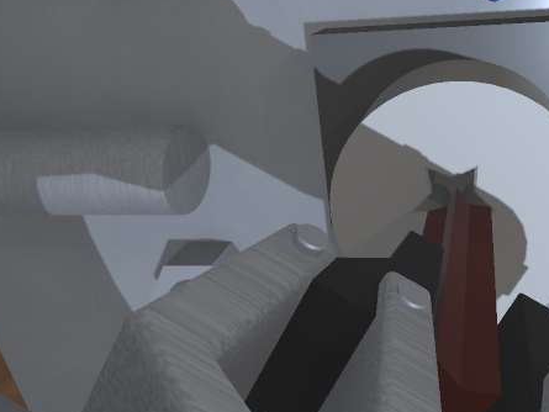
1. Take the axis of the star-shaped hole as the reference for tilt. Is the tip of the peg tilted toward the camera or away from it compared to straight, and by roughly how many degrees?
Away from the camera, 3°

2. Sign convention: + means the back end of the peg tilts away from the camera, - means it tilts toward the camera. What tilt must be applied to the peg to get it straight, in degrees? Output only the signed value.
+3

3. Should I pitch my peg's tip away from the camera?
No.

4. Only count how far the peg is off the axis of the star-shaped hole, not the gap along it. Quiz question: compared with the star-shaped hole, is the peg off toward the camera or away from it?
Away from it

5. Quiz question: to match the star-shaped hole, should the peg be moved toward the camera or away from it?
Toward it

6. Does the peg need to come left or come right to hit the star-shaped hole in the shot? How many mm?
Left, 2 mm

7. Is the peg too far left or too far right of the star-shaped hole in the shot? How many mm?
Right, 2 mm

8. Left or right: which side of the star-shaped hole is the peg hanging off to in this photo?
right
